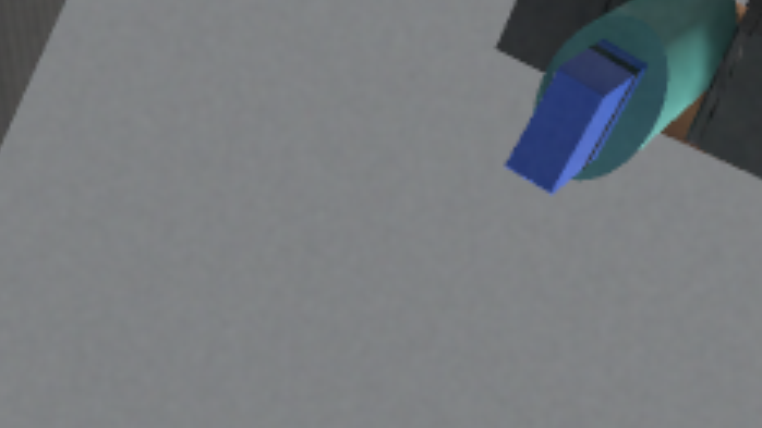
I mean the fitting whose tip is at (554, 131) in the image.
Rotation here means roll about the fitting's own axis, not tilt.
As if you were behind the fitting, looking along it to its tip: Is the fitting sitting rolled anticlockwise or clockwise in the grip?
anticlockwise
